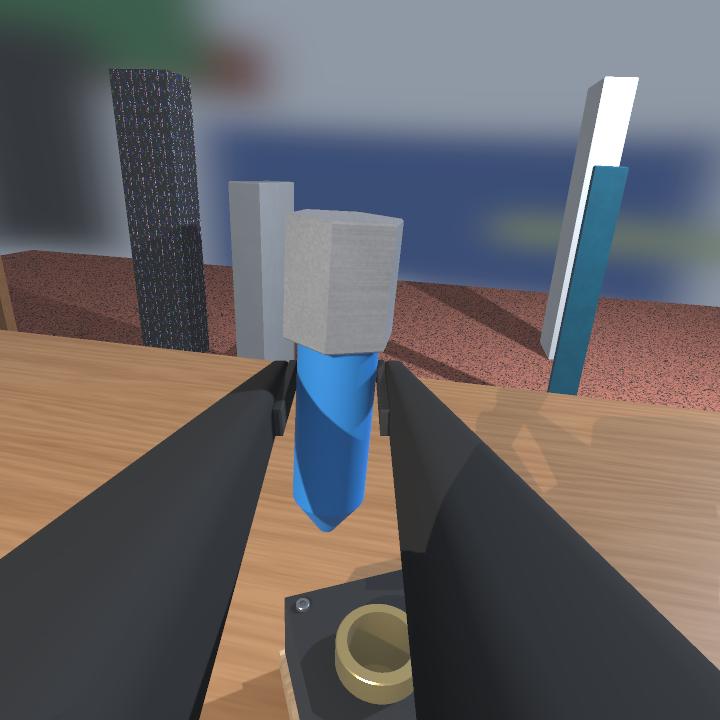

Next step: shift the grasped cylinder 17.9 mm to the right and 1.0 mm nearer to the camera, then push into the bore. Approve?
No. Swing the grasped cylinder's top 2.0° to the left, pivoting on its lower end. Then make that move, and guide it straight in.
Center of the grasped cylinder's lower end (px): (326, 526)
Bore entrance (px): (380, 640)
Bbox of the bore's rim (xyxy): [347, 611, 414, 672]
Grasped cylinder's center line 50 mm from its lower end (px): (337, 363)
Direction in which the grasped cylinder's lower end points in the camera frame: [-0.08, 0.93, 0.37]
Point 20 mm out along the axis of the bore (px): (384, 591)
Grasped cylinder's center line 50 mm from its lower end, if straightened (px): (330, 362)
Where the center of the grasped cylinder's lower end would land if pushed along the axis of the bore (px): (323, 633)
